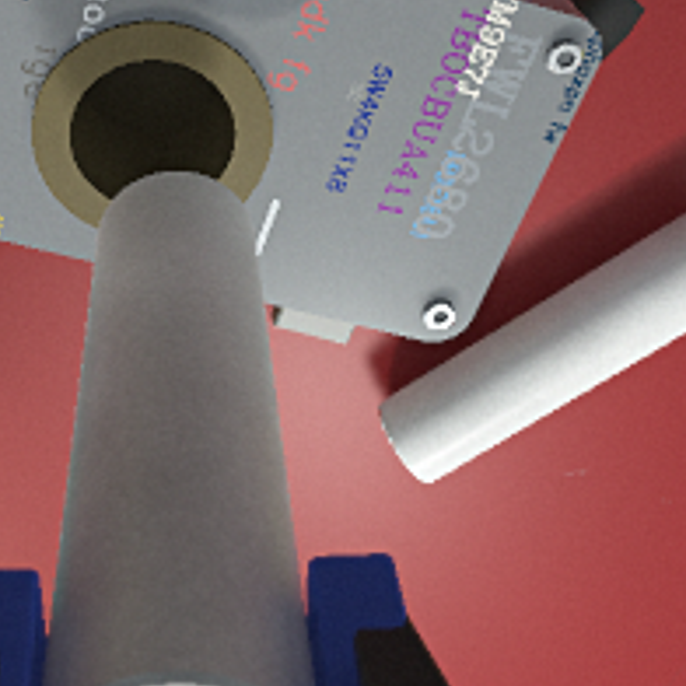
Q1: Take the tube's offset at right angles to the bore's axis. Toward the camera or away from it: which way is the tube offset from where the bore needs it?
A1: Away
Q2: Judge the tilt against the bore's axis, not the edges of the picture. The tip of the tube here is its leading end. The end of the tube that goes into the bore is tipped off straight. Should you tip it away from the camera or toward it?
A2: toward
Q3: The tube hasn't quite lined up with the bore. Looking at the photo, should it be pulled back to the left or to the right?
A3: It should be pulled back to the left.
